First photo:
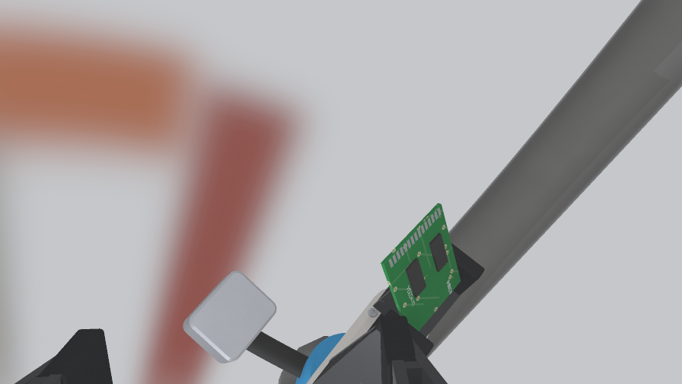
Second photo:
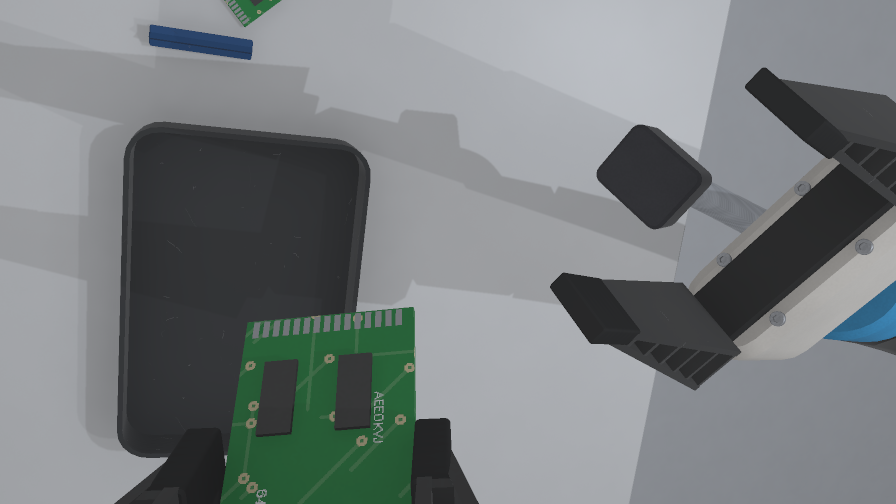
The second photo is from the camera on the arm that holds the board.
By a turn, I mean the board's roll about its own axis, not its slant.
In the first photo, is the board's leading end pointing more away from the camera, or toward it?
Toward

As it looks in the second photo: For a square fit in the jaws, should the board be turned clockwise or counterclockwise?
Clockwise
